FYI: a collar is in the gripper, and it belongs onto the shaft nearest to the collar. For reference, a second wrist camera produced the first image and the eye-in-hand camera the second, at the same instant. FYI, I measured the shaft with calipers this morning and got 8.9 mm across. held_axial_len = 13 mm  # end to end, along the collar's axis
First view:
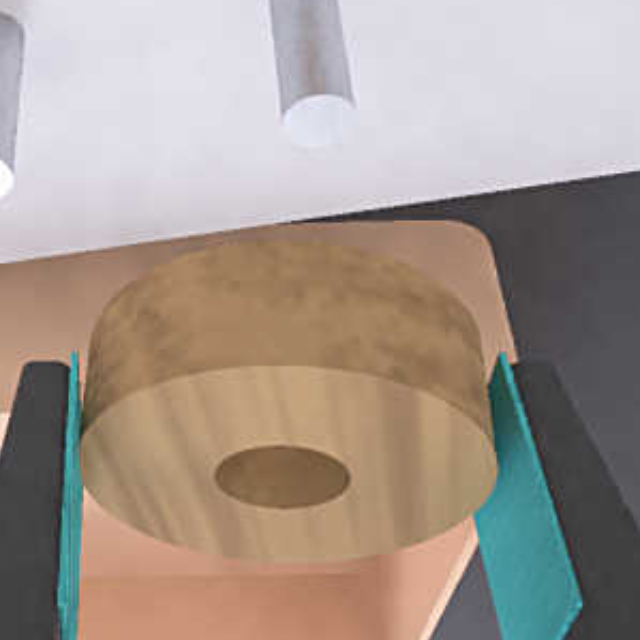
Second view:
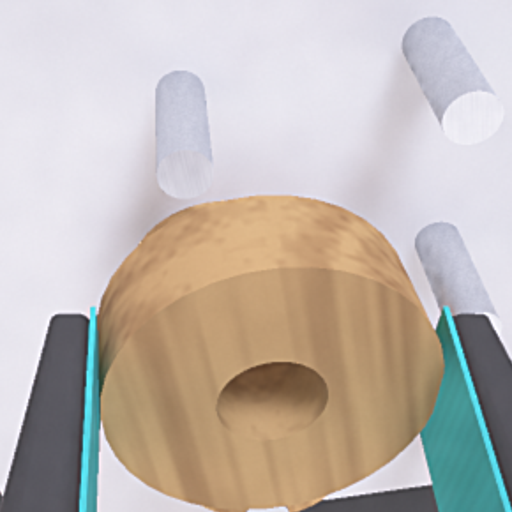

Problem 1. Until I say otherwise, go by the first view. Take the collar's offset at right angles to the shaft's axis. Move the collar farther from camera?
Yes
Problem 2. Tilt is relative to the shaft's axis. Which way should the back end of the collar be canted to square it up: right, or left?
It should be canted right.
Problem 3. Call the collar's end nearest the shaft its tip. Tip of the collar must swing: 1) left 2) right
1
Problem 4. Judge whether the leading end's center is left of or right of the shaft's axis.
Left
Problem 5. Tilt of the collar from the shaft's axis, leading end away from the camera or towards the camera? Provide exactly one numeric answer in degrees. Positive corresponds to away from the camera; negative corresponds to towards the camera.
1.1
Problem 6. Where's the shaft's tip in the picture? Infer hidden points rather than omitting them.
(319, 122)
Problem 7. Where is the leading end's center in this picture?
(281, 360)
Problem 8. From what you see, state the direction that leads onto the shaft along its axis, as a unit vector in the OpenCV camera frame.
[0.00, -0.81, 0.59]
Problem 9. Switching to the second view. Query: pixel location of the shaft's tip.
(185, 174)
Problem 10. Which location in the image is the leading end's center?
(252, 323)
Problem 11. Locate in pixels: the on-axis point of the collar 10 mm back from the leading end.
(267, 381)
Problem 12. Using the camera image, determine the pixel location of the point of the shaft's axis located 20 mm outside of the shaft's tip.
(190, 253)
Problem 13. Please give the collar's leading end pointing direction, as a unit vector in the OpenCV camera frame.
[-0.08, -0.61, 0.79]
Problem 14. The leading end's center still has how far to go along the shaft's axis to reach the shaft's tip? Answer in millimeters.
34.3 mm
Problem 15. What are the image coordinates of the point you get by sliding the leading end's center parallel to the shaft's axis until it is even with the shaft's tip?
(231, 176)
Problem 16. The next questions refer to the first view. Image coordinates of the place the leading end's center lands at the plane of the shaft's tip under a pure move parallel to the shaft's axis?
(259, 120)
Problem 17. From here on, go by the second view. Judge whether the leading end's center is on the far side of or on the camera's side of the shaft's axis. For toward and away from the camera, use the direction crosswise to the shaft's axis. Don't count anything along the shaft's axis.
Far side
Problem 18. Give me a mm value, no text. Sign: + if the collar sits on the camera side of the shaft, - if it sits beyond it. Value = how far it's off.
-1.2
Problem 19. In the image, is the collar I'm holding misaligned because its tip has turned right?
No
